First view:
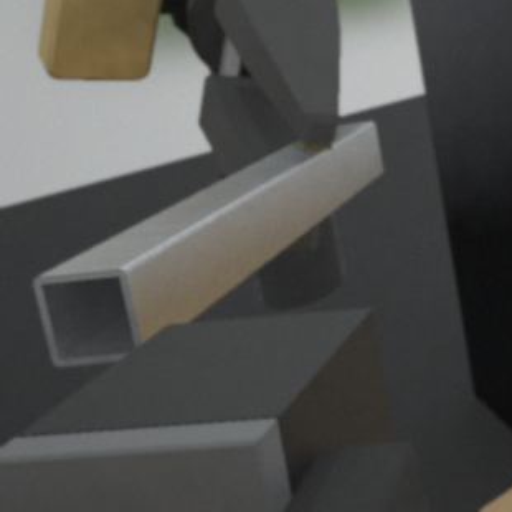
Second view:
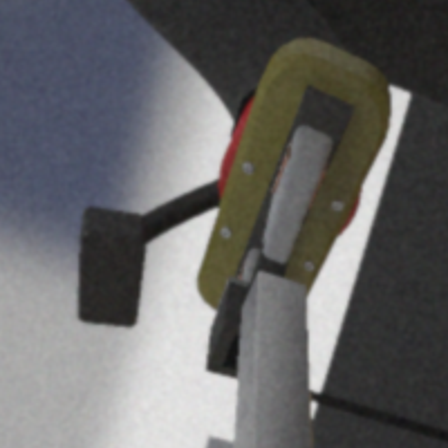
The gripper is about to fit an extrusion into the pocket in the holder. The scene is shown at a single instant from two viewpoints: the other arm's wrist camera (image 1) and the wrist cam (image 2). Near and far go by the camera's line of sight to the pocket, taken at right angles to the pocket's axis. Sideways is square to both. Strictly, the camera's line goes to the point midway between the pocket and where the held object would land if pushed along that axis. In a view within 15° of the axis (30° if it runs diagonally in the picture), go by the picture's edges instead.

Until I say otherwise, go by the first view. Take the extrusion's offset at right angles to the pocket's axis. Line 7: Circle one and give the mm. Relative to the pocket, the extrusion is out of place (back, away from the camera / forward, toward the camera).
Back, away from the camera, 31.6 mm
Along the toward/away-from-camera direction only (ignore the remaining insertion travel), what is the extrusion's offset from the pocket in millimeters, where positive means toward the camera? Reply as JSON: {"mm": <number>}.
{"mm": -31.6}
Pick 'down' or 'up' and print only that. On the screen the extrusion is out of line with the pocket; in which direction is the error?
up
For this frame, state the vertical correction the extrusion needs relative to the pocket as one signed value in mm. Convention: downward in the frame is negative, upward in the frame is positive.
-27.9 mm
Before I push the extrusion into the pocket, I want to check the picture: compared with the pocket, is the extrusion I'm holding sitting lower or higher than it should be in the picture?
higher
